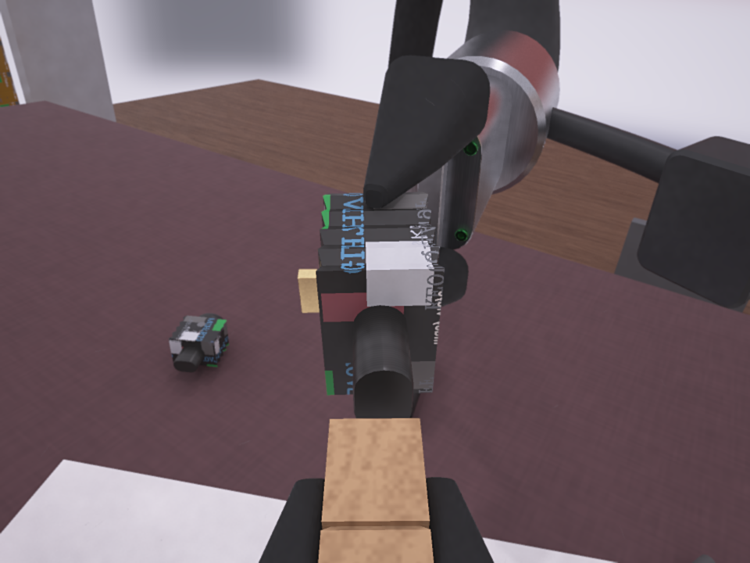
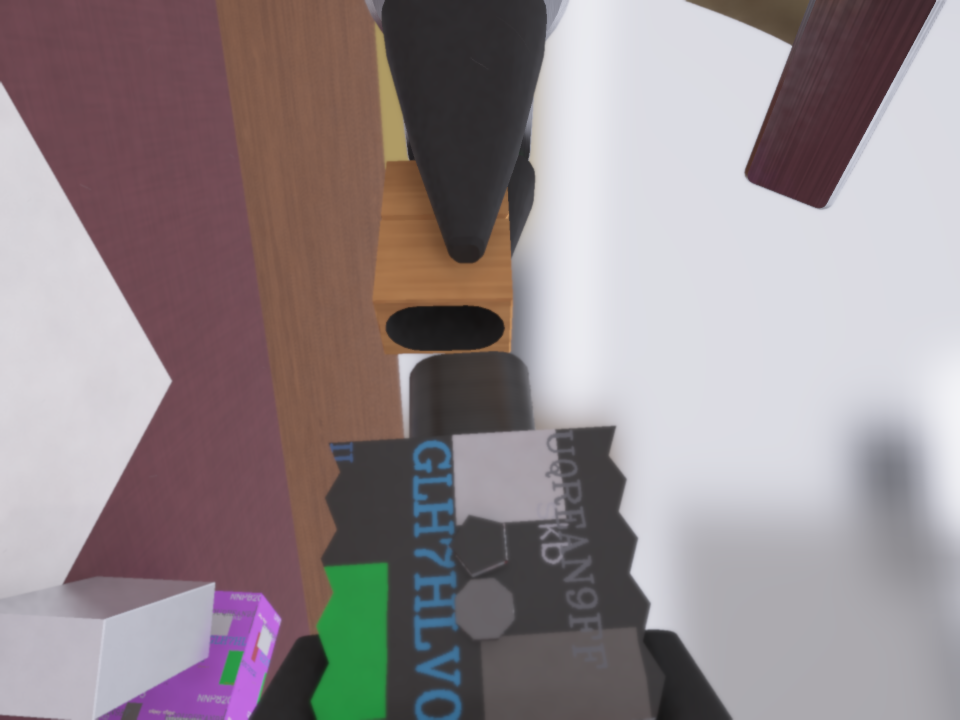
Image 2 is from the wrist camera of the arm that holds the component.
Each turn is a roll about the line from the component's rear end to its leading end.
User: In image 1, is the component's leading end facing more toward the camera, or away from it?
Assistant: Toward
